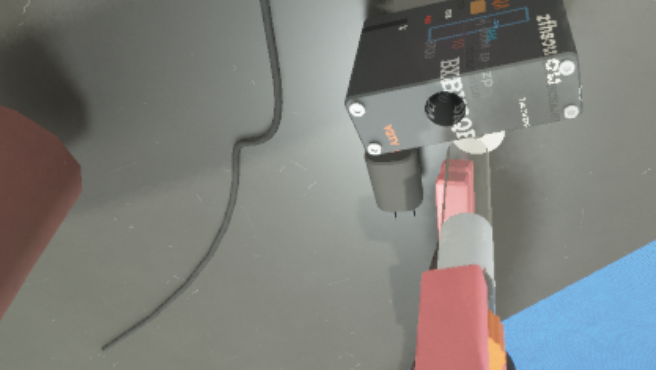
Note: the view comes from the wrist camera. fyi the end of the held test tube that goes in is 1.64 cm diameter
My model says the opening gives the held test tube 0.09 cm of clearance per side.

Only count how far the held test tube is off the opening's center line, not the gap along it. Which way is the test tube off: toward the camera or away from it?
Toward the camera, 6.8 mm.
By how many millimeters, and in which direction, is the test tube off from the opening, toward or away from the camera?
6.8 mm toward the camera
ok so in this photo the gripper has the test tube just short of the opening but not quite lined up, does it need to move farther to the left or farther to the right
farther to the left
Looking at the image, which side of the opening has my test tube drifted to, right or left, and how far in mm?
Right, 9.2 mm
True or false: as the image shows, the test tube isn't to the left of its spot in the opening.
True
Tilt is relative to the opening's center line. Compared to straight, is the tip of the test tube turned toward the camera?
No
